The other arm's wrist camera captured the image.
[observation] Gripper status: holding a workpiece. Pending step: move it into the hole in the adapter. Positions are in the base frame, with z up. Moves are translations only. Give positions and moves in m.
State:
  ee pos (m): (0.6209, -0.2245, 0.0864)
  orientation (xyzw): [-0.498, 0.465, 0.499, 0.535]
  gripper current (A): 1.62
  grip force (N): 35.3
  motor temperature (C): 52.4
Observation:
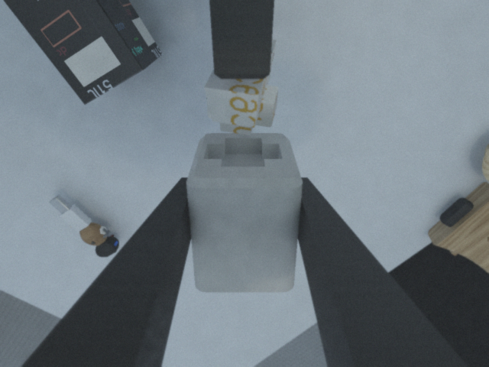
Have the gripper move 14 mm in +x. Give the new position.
(0.6349, -0.2245, 0.0864)
